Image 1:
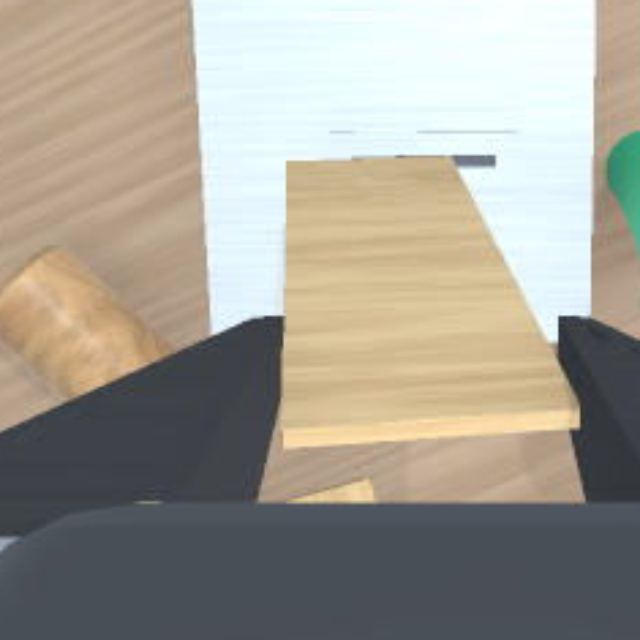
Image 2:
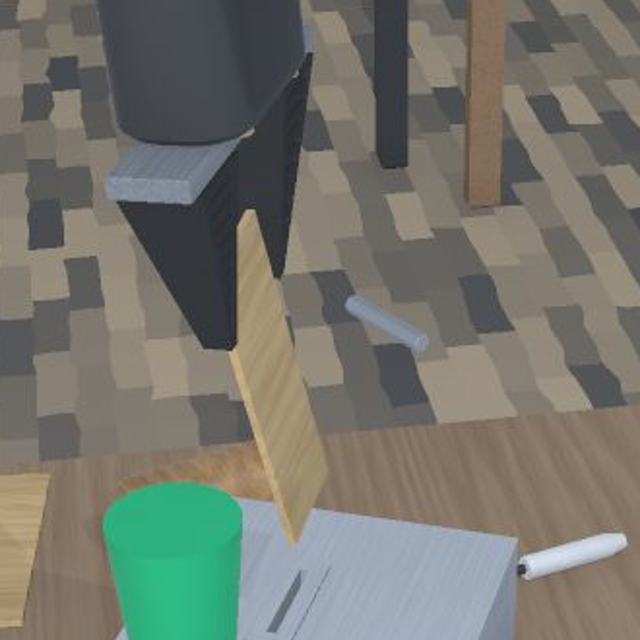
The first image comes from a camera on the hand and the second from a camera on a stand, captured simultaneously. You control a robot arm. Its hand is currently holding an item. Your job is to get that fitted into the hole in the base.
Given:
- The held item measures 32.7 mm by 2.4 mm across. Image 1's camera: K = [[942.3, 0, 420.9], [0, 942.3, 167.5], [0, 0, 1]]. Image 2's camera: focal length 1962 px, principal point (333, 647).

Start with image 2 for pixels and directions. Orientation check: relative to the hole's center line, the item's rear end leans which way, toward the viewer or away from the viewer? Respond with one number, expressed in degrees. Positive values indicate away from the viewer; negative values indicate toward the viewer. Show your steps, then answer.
If it were straight, the item would be seen about 57° from end-on
It's seen about 51° from end-on
Its rear end leans 57 - 51 = 6° toward the viewer, so its tip points away from the viewer
So: -6
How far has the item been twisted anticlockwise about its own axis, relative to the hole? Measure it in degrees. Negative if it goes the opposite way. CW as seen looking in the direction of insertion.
-1
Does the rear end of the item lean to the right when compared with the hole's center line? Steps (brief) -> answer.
Tip at (308, 507)
50 mm back along its center line: (269, 373)
If it were straight, that would be at (303, 356)
The difference has a component of 35.0 px to the left
At about 3.6 px/mm, that's 35.0 / 3.6 = 9.7 mm
Its rear end leans asin(9.7 / 50) = 11° that way, so its tip points to the right
So: No
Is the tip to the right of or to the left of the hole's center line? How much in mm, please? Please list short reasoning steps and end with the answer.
Tip at (308, 507), hole at (288, 600)
Gap along the axis ≈ 28.1 mm
Pushed straight in, it lands at (311, 585)
Its miss has a component of 24.2 px to the right
Scale that way ≈ 3.32 px/mm
Offset = 24.2 / 3.32 = 7.3 mm
So: Right, 7.3 mm
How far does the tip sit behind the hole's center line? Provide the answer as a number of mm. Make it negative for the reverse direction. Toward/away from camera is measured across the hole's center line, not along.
+7.3
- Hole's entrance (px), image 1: (423, 161)
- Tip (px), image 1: (369, 163)
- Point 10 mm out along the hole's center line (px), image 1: (420, 169)
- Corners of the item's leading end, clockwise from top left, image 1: (286, 160), (450, 155), (450, 166), (287, 172)
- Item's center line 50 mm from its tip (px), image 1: (394, 267)
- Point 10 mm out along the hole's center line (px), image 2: (287, 573)
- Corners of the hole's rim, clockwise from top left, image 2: (300, 569), (309, 570), (275, 633), (266, 631)
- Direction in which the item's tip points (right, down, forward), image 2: [0.21, 0.69, 0.69]
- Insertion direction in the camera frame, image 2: [0.02, 0.80, 0.60]
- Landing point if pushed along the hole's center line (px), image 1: (382, 142)
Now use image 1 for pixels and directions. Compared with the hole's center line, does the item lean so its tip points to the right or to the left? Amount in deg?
Left, 10°
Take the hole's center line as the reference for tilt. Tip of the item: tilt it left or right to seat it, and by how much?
Right by 10°
